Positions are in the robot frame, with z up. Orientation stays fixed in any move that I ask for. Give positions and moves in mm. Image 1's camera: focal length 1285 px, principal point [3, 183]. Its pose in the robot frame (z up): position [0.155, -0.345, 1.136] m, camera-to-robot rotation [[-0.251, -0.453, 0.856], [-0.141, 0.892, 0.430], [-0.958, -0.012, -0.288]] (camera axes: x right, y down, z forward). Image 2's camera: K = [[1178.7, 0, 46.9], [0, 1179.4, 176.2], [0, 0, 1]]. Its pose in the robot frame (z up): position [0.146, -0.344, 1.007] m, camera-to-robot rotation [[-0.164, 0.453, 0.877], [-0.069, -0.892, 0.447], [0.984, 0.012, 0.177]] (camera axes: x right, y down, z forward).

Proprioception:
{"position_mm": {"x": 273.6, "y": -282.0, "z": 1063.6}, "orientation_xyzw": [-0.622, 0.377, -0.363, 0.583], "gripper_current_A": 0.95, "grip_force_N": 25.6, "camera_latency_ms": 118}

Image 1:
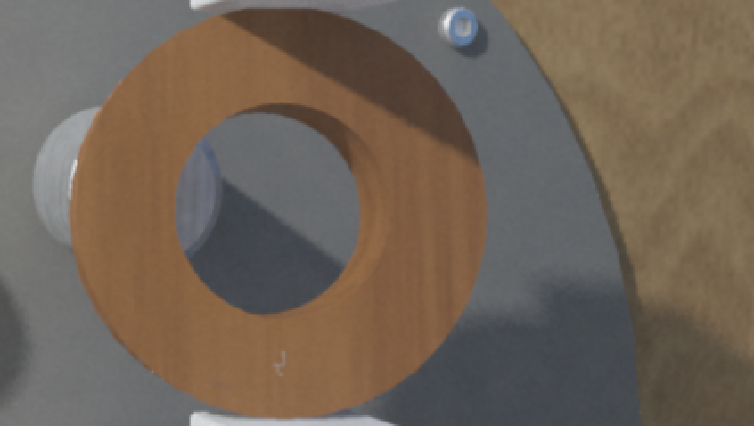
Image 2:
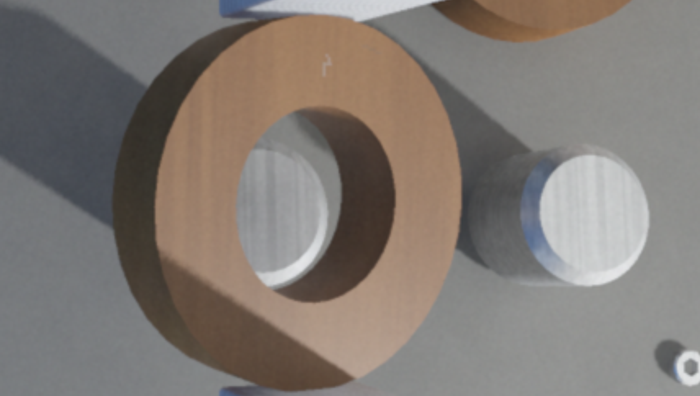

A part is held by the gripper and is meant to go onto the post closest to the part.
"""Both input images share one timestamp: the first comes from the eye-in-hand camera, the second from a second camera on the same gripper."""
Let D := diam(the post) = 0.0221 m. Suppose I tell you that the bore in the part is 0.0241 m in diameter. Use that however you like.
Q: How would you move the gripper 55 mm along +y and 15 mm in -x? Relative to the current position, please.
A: {"x": -15.0, "y": 55.0, "z": 0.0}
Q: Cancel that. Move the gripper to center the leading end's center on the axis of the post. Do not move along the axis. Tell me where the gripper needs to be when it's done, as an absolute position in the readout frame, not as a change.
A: {"x": 273.8, "y": -282.4, "z": 1069.8}
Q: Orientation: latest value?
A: [-0.622, 0.377, -0.363, 0.583]
